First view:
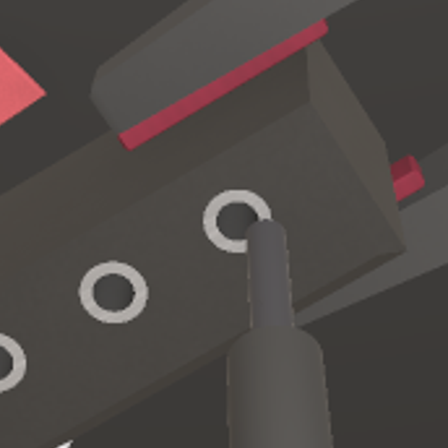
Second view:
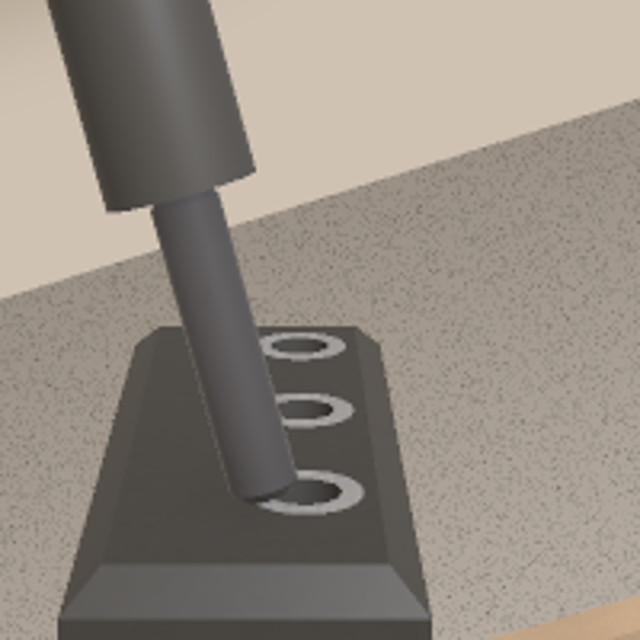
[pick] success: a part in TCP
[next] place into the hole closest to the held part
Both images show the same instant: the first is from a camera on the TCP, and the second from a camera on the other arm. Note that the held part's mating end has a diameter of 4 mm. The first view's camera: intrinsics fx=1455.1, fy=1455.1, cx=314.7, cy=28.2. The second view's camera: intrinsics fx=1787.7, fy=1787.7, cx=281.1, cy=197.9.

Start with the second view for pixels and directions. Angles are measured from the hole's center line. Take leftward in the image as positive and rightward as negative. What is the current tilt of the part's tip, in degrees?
-15.3°
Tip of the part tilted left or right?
Right
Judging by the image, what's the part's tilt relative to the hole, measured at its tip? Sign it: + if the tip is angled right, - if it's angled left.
15.3°
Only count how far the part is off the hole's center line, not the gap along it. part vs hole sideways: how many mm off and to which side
2 mm, left
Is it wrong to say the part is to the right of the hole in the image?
Yes
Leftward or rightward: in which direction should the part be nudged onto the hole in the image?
Rightward
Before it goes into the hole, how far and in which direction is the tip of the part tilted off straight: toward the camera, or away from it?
6.0° toward the camera
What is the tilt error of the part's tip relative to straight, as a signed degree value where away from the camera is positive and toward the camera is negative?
-6.0°
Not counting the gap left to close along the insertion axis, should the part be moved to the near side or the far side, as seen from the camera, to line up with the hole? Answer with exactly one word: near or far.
far
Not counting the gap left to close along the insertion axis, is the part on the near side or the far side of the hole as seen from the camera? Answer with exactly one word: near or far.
near
